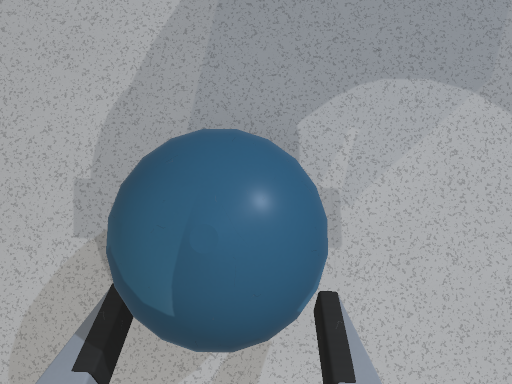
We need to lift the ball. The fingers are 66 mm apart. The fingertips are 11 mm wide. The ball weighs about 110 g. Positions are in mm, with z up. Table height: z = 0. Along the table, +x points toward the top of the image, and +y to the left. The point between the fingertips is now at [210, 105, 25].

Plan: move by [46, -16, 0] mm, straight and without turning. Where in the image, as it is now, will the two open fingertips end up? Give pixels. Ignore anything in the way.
[183, 170] and [355, 177]

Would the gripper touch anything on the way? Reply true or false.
true
